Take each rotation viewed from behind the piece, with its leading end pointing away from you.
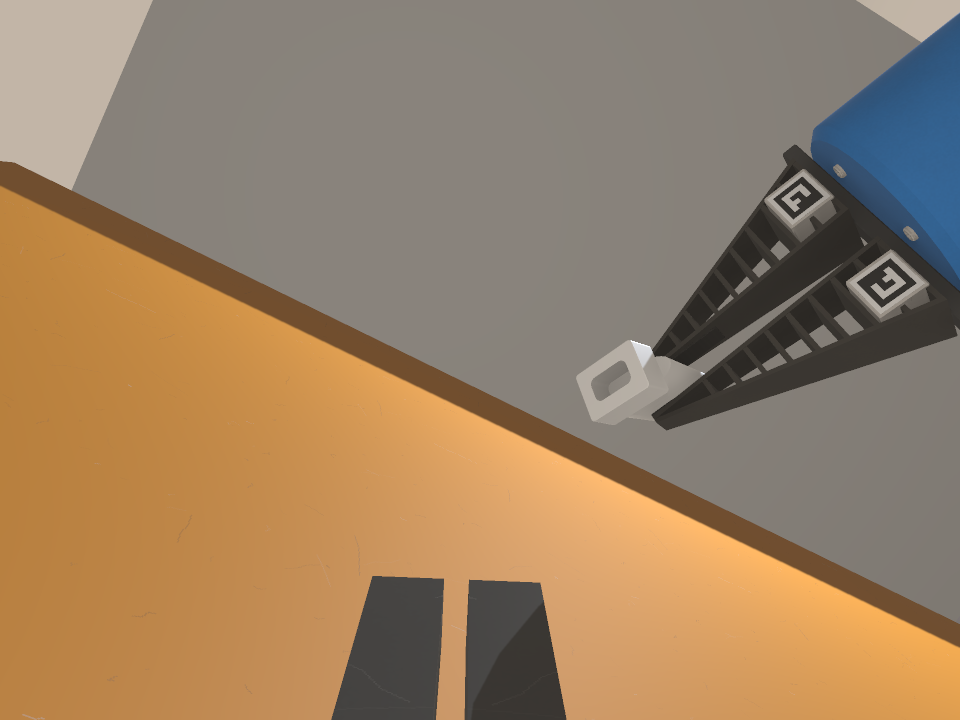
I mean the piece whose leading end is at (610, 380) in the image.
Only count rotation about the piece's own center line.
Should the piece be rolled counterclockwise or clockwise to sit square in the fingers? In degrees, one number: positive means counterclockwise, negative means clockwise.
-12
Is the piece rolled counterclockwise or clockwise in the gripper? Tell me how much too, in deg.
counterclockwise, 12 degrees
